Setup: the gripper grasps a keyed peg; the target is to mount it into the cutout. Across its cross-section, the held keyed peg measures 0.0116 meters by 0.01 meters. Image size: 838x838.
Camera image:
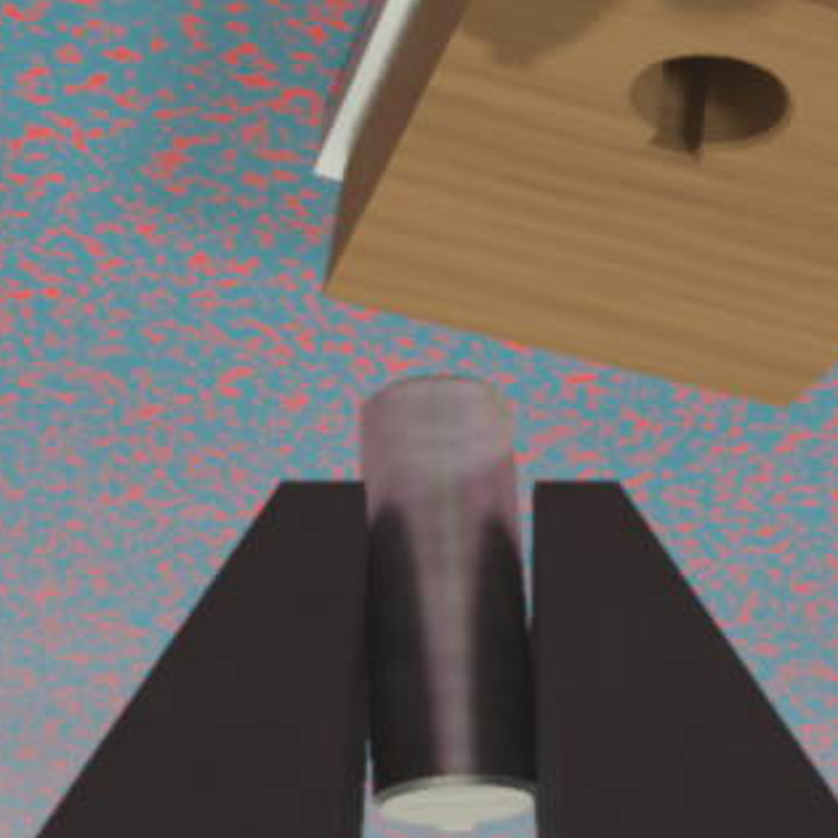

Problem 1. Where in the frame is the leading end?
(434, 405)
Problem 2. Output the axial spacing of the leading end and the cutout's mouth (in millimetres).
23.3
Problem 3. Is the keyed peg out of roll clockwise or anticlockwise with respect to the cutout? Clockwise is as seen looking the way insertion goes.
anticlockwise
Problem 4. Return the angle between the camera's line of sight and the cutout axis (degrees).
56
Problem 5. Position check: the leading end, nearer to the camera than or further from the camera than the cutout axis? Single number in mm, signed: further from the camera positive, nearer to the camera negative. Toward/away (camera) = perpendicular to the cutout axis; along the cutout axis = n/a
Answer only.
2.9
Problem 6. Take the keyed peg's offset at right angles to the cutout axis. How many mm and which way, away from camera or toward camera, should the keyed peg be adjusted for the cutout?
2.9 mm toward the camera.
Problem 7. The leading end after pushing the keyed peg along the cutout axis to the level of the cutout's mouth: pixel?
(476, 105)
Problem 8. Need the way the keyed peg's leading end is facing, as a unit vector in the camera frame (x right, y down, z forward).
[-0.06, -0.89, 0.45]
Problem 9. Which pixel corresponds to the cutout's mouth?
(708, 105)
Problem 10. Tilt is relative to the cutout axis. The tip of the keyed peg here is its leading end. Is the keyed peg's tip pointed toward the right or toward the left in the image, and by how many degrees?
Toward the left, 10°
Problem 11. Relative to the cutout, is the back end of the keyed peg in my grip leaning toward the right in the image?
Yes
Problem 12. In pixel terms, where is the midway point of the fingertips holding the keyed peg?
(449, 594)
